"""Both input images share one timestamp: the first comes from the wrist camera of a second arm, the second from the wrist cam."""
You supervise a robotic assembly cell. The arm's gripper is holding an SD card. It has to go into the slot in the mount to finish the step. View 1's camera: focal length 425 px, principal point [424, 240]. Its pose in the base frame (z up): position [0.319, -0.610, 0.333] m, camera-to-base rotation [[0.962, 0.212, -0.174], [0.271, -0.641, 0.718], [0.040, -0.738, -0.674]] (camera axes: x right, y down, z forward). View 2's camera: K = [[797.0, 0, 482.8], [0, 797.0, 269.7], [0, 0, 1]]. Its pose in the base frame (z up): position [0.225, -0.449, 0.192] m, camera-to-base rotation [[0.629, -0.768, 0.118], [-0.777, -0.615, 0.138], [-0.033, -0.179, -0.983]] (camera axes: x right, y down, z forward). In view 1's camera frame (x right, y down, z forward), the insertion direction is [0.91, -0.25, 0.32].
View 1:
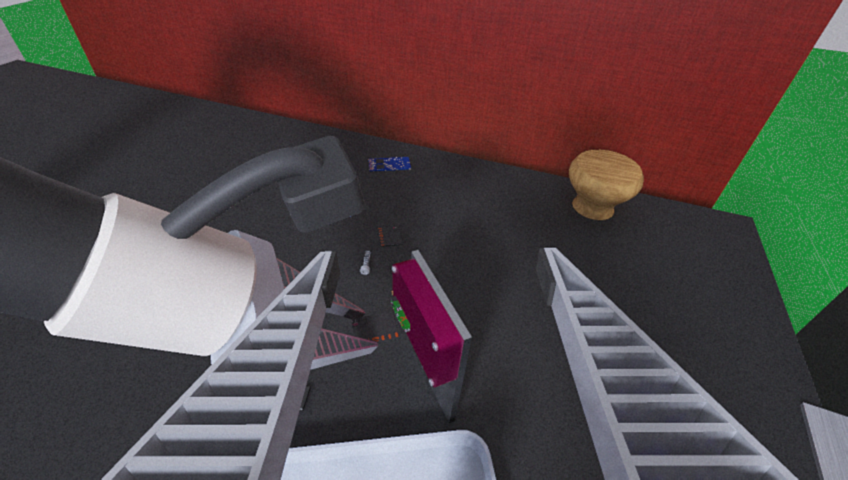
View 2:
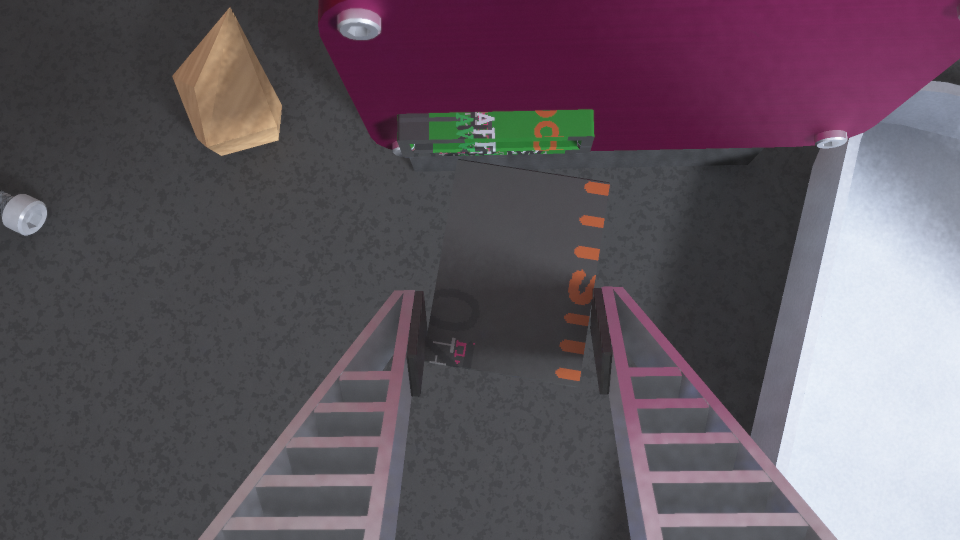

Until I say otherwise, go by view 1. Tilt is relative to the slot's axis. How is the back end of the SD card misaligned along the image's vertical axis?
Tilted up
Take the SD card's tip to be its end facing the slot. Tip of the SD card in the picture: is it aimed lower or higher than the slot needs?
lower
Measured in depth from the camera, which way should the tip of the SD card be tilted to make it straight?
Away from the camera
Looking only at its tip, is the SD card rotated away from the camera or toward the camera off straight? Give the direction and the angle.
Toward the camera, 9°
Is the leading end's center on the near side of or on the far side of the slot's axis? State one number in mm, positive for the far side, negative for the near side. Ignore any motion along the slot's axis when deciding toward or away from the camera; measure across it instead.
-1.3
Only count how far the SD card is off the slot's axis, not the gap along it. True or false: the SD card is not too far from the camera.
True
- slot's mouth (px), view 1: [397, 314]
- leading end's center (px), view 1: [395, 323]
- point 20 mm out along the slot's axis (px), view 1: [372, 322]
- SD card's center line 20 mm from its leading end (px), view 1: [369, 329]
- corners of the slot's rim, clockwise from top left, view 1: [391, 300], [403, 326], [403, 329], [391, 303]
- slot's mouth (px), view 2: [495, 146]
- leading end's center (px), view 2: [533, 171]
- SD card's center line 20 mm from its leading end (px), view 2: [512, 297]
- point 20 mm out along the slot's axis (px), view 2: [497, 274]
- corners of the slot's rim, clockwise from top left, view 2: [412, 144], [579, 141], [577, 148], [415, 152]
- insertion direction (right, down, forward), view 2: [-0.01, -0.98, 0.18]
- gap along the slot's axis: 3.3 mm
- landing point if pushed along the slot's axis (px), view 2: [532, 151]
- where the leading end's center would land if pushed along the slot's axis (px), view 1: [400, 322]
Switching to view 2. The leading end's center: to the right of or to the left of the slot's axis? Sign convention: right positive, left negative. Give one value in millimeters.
5.8
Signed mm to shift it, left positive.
5.8 mm
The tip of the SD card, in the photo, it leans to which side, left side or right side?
right
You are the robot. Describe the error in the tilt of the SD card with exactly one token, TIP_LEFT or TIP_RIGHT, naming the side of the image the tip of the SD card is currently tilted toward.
TIP_RIGHT
